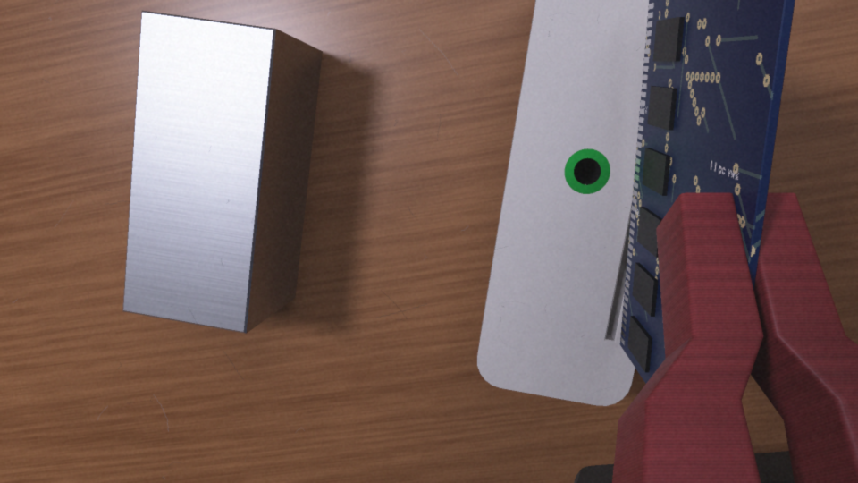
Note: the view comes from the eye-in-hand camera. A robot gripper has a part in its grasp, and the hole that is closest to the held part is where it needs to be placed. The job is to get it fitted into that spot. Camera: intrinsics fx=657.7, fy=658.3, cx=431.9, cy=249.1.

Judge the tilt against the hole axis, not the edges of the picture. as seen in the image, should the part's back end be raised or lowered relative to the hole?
it should be raised.
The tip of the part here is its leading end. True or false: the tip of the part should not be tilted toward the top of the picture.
True
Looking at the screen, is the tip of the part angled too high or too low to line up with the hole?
Too high
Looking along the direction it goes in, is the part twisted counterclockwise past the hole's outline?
Yes.
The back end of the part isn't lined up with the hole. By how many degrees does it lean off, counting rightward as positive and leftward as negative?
+6°
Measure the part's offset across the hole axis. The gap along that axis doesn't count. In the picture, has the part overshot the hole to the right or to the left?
It has overshot to the left.
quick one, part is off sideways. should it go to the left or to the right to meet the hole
to the right
